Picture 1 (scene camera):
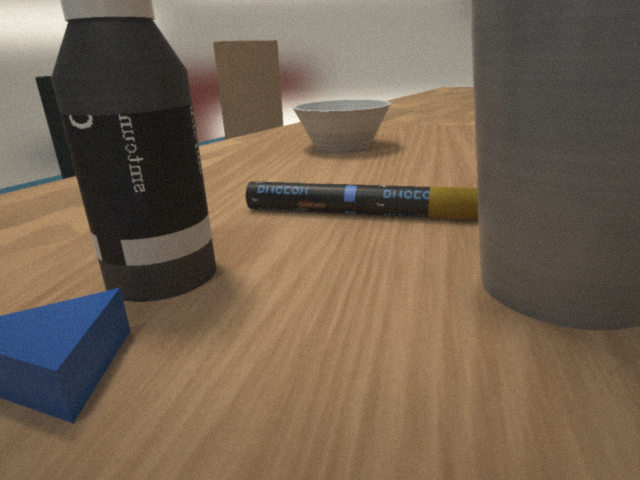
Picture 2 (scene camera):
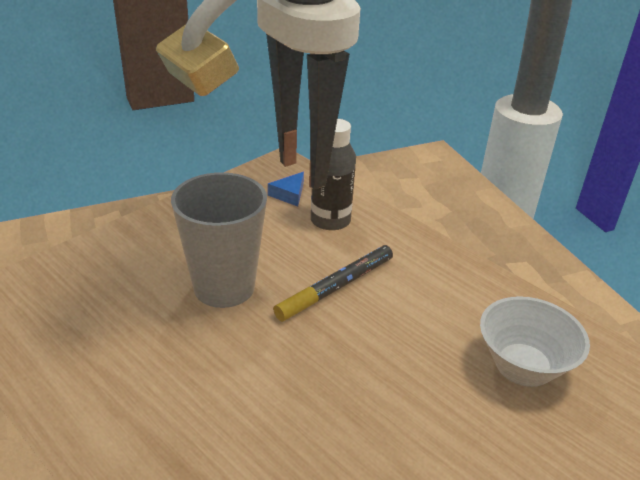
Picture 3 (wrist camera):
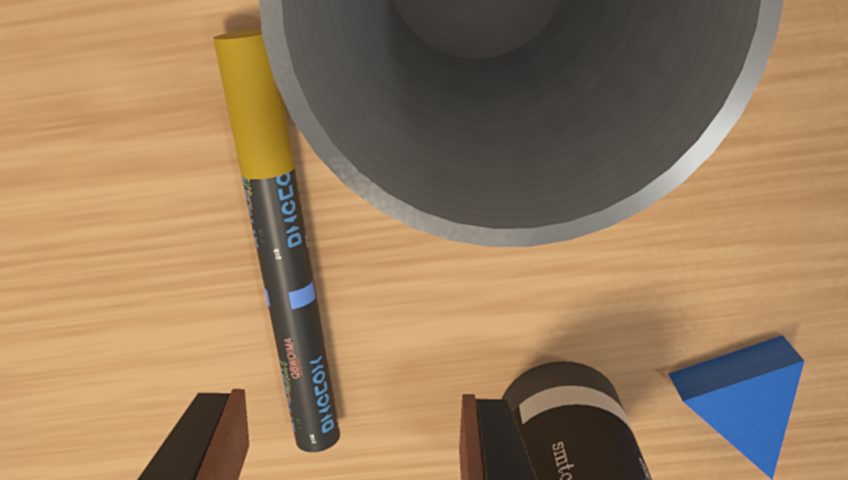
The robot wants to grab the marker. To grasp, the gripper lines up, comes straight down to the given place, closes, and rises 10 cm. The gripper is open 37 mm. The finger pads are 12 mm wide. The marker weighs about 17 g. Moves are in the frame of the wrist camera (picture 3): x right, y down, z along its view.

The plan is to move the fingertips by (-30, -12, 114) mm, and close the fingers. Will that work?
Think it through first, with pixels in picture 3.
Open fingertips: (239, 297) and (351, 300)
Their height above the table: 6 mm
Way in: clear.
The fingers overlap it by 10 mm from their tips.
Width at the pads: 17 mm
Once gripped, the pads press on it head-on.
Weight: about 17 g
Center of mass: (284, 258), 16 mm horizontally from the middle of where it's gripped
The pads can hold that.
Answer: Yes

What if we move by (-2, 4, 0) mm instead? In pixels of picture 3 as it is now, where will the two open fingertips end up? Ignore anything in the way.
(238, 441) and (450, 445)

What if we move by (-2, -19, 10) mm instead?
(250, 305) and (446, 309)
